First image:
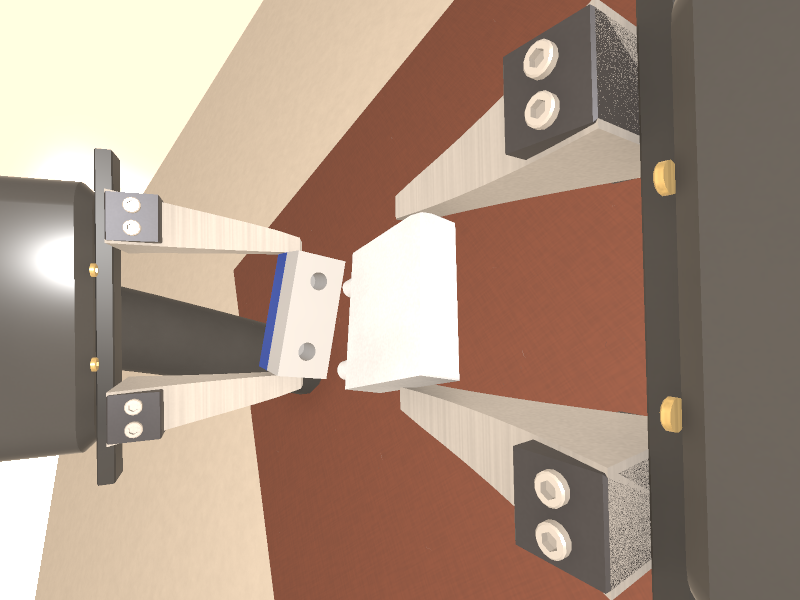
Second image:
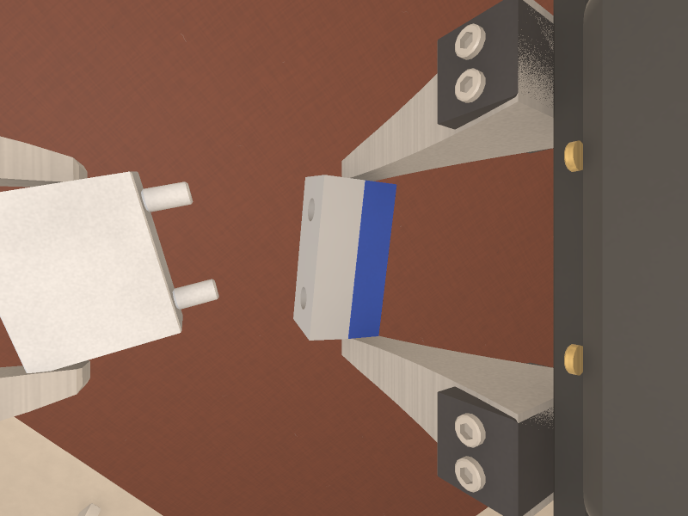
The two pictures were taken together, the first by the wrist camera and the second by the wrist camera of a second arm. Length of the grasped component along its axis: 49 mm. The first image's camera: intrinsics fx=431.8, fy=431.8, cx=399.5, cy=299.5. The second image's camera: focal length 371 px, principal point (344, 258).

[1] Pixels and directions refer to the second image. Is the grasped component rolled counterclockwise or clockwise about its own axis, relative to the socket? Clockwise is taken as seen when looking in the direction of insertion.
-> Clockwise
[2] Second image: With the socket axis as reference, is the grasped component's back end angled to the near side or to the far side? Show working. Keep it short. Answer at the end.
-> If it were straight, the grasped component would be seen about 89° from end-on
It's seen about 91° from end-on
Its back end leans 91 - 89 = 2° to the far side, so its leading end points to the near side
Answer: Far side
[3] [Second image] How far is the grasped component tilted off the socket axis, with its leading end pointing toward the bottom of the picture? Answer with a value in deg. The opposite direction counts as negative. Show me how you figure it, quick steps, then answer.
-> Leading end at (204, 242)
30 mm back along its center line: (87, 268)
If it were straight, that would be at (81, 235)
The difference has a component of 32.8 px toward the bottom of the picture
At about 3.79 px/mm, that's 32.8 / 3.79 = 8.7 mm
Its back end leans asin(8.7 / 30) = 17° that way, so its leading end points toward the top of the picture
Answer: -17
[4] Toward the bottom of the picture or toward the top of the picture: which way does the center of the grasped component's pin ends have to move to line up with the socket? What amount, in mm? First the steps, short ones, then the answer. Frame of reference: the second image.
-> Leading end at (204, 242), socket at (307, 254)
Gap along the axis ≈ 31.5 mm
Pushed straight in, it lands at (308, 248)
Its miss has a component of 6.6 px toward the top of the picture
Scale that way ≈ 3.08 px/mm
Offset = 6.6 / 3.08 = 2.1 mm
Answer: 2.1 mm down
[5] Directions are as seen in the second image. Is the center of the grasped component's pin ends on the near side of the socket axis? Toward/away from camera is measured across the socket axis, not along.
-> Yes
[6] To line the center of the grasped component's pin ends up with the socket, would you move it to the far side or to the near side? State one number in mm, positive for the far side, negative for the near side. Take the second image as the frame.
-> 0.9
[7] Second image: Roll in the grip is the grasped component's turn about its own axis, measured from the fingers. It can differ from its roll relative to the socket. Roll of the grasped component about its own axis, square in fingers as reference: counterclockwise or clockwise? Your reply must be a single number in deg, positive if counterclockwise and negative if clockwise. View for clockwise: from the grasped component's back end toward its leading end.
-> -13
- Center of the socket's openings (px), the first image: (312, 316)
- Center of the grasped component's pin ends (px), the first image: (347, 328)
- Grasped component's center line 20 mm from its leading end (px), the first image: (379, 316)
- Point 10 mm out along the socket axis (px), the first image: (323, 318)
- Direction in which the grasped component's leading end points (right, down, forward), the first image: [-0.59, 0.25, 0.77]
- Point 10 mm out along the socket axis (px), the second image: (276, 253)
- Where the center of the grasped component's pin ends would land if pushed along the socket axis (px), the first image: (310, 321)
